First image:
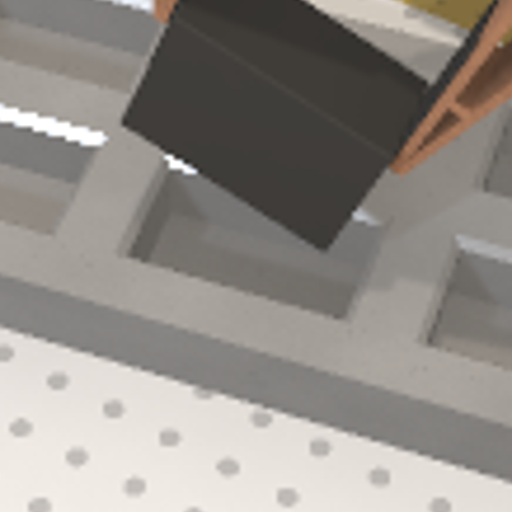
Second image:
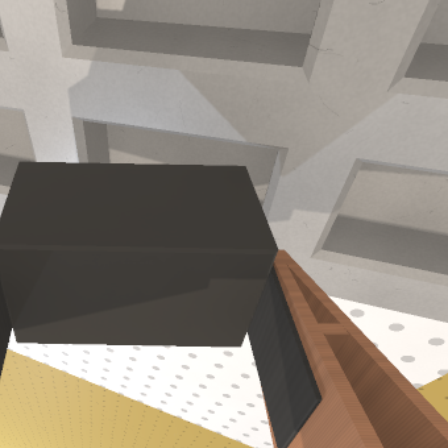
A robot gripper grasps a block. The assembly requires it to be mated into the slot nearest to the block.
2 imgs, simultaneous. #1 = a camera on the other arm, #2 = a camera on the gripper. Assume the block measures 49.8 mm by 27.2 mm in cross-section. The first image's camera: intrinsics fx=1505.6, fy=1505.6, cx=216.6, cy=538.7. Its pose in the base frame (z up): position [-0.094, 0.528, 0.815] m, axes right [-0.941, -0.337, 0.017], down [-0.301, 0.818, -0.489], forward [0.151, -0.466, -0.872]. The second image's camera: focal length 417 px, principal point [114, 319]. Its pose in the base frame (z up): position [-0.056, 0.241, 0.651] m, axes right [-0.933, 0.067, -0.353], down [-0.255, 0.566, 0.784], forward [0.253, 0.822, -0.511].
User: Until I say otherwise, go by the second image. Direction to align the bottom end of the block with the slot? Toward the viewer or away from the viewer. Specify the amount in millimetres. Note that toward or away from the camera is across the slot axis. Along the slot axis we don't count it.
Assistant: 2.7 mm away
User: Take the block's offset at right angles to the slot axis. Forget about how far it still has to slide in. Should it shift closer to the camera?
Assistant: No
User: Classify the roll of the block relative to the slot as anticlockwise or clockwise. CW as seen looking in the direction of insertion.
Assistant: Clockwise
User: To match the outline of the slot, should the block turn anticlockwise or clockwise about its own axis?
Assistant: Anticlockwise
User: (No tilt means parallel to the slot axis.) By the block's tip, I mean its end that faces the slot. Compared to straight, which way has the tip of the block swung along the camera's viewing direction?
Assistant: Away from the camera
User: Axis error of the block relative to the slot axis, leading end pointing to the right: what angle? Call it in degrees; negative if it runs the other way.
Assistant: -16.2
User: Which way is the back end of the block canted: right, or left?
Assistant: It's canted right.
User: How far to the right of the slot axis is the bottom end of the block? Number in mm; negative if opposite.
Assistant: -6.0
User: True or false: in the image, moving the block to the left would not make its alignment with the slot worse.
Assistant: False
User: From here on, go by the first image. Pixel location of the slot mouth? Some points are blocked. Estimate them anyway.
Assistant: [255, 235]
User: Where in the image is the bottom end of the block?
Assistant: [244, 152]
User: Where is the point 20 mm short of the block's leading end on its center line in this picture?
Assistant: [284, 86]
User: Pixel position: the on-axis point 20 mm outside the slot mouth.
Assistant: [259, 171]
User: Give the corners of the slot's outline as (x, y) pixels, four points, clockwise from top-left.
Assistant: [170, 160], [382, 220], [345, 314], [125, 249]
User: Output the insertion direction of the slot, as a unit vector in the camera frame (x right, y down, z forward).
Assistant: [-0.02, 0.49, 0.87]
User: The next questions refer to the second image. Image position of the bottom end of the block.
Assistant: [129, 214]
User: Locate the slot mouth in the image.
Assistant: [170, 185]
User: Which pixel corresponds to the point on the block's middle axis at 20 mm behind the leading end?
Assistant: [130, 269]
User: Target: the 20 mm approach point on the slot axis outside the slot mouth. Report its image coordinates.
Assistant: [147, 234]
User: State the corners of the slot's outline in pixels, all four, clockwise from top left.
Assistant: [79, 124], [277, 154], [253, 240], [91, 207]
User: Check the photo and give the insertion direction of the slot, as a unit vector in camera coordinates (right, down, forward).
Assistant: [0.35, -0.78, 0.51]
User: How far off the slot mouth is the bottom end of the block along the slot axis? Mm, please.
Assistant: 19.2 mm
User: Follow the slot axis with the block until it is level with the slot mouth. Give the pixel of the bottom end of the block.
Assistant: [153, 168]
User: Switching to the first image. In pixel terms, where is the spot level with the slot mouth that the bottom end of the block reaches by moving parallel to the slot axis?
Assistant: [241, 214]
